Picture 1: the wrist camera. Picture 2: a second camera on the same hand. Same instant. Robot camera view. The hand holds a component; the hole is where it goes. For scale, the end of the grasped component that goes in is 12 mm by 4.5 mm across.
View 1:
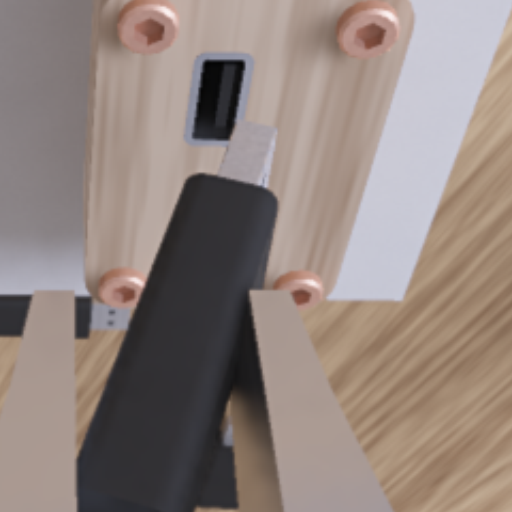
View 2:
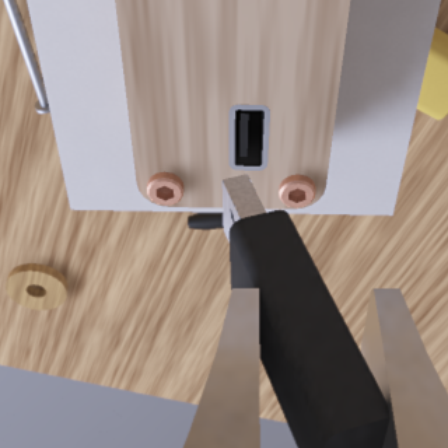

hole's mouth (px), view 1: (218, 101)
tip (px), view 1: (251, 162)
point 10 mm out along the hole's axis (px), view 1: (225, 158)
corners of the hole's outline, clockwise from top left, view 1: (202, 58), (246, 59), (232, 140), (191, 139)
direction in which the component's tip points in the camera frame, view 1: [0.32, -0.73, 0.60]
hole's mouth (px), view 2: (249, 138)
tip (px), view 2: (235, 202)
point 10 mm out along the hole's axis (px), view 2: (248, 176)
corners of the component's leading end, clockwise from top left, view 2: (221, 178), (247, 172), (247, 224), (223, 230)
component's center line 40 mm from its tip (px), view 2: (323, 390)
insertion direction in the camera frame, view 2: [0.00, -0.77, 0.63]
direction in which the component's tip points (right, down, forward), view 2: [-0.32, -0.74, 0.60]
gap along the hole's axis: 14 mm
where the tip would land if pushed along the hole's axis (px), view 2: (236, 150)
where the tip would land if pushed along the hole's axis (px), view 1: (239, 83)
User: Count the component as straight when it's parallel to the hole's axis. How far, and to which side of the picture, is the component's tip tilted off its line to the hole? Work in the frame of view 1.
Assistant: 18° to the right
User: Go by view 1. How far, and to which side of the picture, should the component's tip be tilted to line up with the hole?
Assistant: 18° to the left
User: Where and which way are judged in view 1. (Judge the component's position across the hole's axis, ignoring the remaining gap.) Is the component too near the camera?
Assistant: Yes
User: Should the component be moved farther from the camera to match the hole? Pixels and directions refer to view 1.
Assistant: Yes
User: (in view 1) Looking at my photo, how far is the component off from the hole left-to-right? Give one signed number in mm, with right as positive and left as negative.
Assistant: +3 mm
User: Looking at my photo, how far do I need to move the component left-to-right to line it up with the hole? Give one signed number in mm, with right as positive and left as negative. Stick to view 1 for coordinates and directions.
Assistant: -3 mm
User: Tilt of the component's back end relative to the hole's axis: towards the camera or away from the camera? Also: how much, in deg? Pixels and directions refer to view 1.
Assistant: towards, 4°
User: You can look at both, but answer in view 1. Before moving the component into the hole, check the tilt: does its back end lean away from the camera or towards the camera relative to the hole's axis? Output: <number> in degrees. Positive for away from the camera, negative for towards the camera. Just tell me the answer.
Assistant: -4
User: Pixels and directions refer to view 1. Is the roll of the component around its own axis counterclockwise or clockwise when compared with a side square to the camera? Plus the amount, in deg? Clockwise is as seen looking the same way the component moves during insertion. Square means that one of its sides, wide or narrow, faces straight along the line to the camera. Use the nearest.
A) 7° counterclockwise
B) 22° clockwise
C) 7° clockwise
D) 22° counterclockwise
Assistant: A
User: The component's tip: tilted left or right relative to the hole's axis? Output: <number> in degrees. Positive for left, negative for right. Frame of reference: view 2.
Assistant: 19
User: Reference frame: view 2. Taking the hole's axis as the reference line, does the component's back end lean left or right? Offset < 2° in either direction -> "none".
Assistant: right
